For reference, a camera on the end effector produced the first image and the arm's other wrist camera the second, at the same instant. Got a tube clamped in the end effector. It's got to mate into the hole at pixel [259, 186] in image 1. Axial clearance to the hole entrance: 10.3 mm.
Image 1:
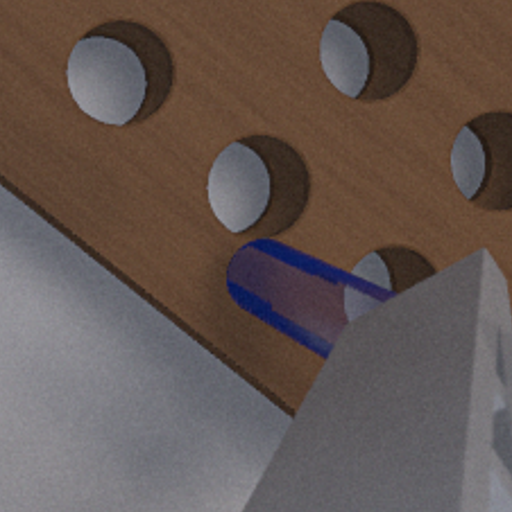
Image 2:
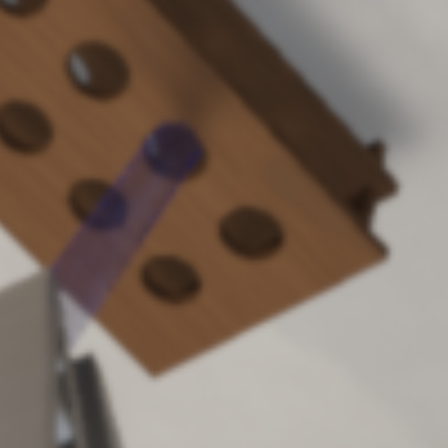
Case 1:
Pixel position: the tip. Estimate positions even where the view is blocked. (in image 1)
x=261, y=275
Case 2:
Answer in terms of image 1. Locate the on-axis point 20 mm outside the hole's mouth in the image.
x=292, y=186
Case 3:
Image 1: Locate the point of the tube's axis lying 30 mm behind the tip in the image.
x=337, y=315
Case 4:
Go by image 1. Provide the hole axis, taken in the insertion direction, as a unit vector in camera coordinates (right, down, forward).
[-0.31, 0.11, 0.95]
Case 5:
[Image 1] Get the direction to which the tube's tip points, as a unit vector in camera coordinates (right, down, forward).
[-0.38, 0.01, 0.93]
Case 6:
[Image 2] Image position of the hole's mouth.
x=175, y=154
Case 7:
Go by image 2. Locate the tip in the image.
x=178, y=141
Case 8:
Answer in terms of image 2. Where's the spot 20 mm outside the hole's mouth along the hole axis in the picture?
x=148, y=214
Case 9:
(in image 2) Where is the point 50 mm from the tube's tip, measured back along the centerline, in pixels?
x=75, y=286
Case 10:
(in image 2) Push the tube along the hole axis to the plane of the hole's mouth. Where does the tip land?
x=191, y=112
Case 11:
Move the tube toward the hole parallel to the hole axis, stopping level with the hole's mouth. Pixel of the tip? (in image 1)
x=245, y=271
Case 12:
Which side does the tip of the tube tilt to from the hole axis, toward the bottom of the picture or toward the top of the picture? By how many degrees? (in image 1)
up, 6°
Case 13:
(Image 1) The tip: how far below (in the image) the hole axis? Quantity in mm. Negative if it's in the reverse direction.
10.5
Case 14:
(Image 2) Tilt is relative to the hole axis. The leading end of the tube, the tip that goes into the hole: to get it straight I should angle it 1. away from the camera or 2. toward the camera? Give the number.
2
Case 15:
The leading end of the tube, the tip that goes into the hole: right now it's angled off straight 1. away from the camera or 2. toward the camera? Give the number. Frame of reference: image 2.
1
